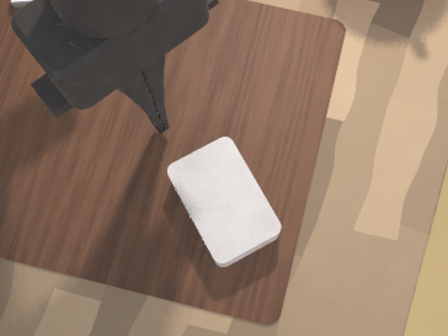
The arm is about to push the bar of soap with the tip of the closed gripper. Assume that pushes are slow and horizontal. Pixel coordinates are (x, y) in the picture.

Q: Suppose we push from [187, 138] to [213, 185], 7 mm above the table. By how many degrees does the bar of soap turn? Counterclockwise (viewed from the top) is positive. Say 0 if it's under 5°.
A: 0
